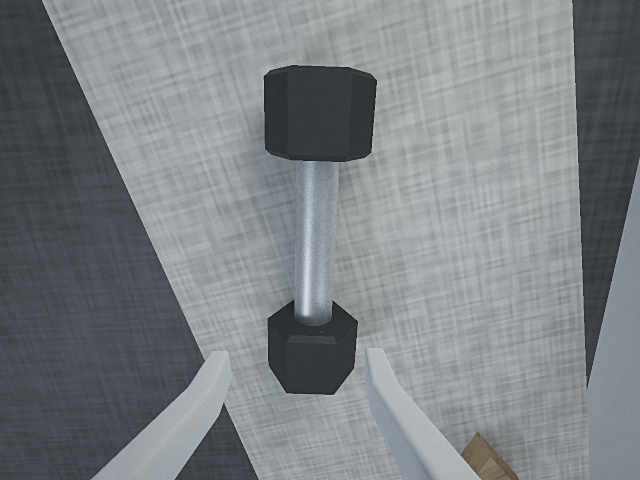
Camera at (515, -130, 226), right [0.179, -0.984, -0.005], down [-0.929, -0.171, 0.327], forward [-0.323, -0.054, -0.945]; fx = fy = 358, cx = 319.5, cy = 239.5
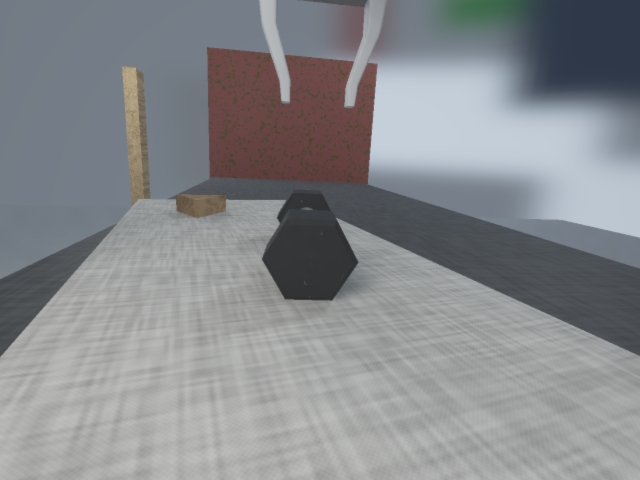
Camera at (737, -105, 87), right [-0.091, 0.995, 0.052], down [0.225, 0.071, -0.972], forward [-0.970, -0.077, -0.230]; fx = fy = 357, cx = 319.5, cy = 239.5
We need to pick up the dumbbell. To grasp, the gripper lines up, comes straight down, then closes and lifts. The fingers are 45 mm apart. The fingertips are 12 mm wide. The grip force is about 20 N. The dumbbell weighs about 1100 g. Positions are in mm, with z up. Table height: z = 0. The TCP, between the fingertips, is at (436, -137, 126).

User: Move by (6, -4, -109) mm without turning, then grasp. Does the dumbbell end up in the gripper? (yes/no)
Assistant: yes

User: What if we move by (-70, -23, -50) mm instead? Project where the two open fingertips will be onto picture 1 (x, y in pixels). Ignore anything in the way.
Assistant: (282, 417) and (366, 416)
